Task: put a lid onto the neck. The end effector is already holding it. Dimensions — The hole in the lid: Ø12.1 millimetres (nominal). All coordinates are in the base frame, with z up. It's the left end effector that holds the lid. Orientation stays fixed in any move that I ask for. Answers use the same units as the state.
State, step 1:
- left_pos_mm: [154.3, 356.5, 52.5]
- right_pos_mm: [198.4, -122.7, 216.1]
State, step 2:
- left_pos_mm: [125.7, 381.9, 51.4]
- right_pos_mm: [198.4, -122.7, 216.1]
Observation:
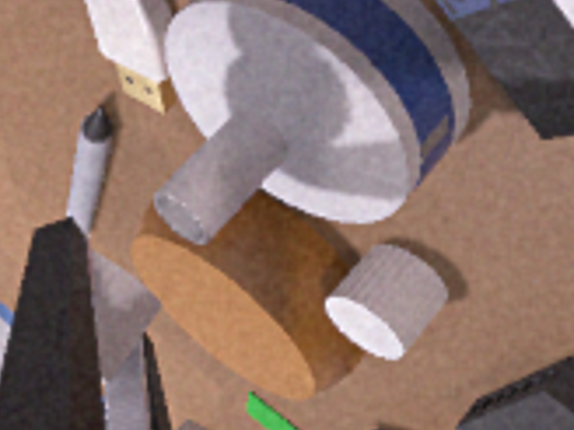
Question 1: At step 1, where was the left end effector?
[154.3, 356.5, 52.5]
